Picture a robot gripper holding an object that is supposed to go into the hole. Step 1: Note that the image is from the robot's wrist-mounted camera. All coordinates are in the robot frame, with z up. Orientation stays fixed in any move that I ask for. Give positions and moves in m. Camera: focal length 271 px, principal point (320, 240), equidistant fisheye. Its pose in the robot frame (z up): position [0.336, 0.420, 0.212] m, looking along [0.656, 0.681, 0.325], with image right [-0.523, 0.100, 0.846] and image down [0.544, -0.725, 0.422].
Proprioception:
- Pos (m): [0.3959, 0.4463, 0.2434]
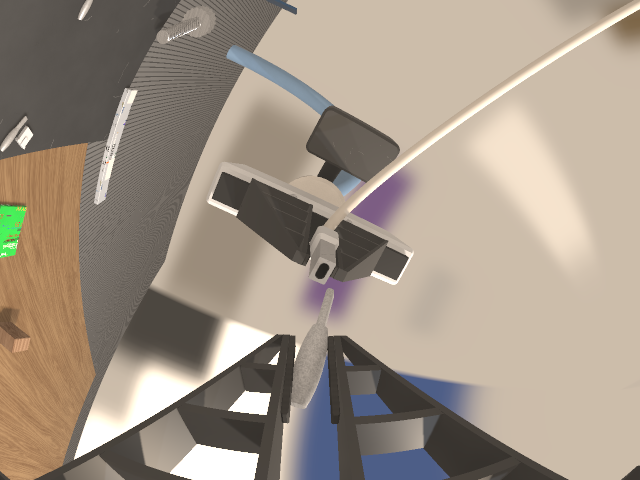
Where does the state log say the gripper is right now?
[0.3959, 0.4463, 0.2434]
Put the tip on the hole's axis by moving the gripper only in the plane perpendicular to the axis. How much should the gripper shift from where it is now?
[-0.0023, 0.0017, -0.0046]
